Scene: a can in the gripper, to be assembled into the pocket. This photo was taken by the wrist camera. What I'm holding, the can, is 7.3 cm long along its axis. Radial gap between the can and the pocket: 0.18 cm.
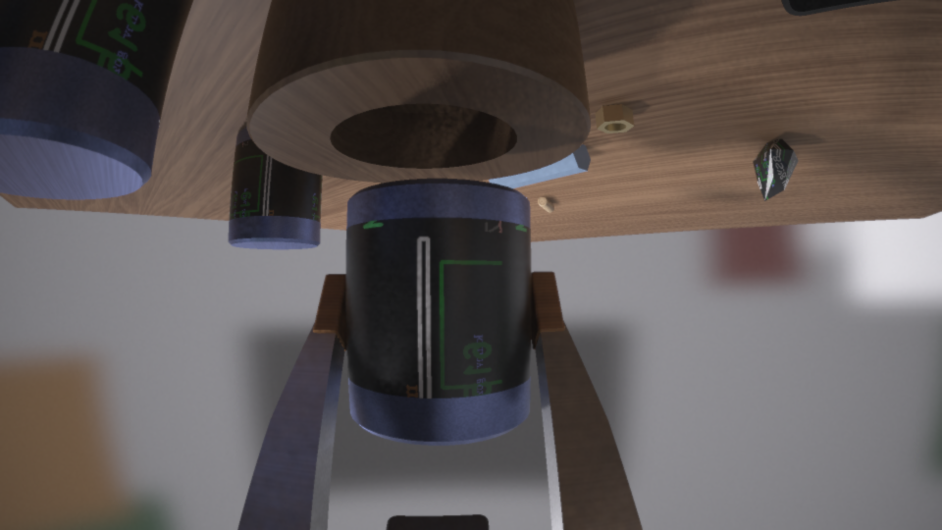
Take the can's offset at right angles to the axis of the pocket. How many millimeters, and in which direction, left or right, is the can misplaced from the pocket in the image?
5.3 mm, right
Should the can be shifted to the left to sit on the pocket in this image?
Yes
